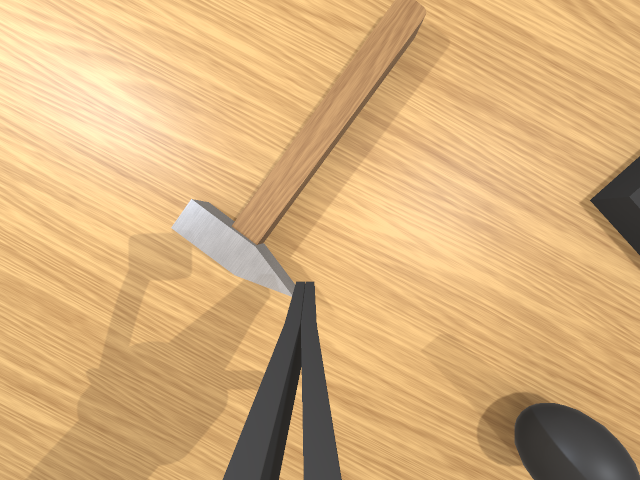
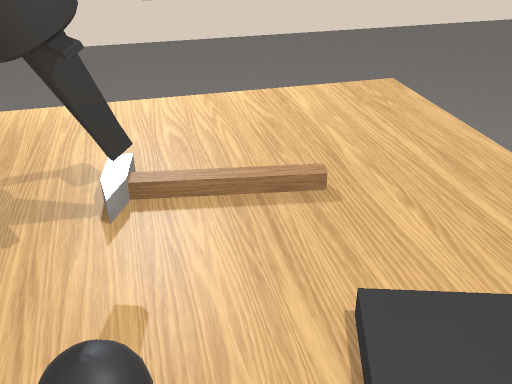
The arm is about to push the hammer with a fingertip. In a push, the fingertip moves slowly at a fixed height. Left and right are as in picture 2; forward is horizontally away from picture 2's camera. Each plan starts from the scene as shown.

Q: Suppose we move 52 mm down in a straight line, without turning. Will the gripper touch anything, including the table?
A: No

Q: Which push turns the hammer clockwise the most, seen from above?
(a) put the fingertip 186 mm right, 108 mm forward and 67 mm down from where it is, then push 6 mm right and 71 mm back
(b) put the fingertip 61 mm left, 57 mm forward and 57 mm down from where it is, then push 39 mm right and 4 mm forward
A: (a)

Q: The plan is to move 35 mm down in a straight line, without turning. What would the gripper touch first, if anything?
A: Nothing

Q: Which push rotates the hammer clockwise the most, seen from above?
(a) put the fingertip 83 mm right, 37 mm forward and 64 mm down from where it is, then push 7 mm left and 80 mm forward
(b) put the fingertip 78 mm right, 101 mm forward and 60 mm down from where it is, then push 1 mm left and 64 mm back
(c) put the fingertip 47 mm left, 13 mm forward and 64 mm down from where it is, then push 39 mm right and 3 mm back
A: (b)

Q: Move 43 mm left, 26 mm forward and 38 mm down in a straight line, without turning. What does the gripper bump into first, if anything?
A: Nothing
